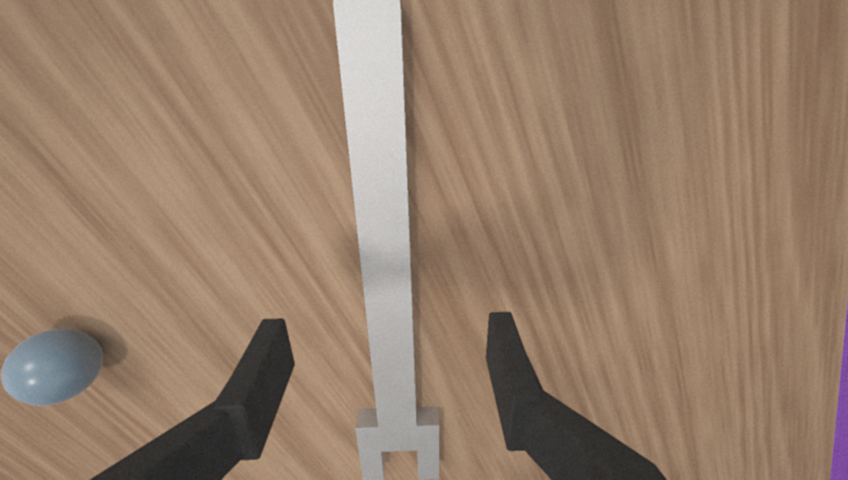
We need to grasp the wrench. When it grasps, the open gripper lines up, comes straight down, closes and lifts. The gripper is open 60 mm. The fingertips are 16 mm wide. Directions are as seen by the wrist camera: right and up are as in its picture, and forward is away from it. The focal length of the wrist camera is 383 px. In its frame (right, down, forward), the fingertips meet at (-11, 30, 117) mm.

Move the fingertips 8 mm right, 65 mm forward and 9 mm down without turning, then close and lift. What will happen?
It's held firmly, and lifts cleanly.

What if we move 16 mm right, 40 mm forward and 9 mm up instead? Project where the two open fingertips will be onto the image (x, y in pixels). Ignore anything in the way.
(362, 294) and (508, 290)

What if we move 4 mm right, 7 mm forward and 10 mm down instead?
(309, 367) and (495, 361)
